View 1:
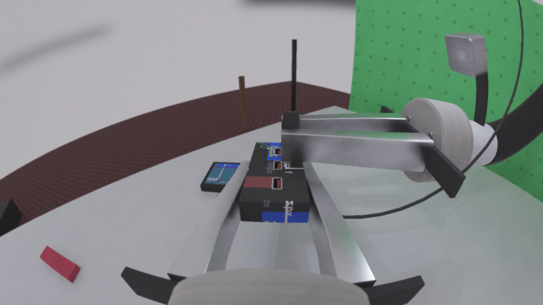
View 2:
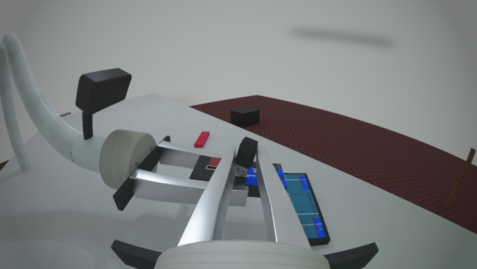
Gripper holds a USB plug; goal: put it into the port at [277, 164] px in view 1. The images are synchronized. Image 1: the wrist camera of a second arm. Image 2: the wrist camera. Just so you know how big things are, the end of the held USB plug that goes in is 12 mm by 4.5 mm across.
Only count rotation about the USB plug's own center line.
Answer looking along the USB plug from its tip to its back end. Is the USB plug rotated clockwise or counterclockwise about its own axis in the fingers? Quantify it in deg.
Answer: Counterclockwise, 20°

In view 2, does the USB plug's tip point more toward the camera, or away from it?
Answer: Away
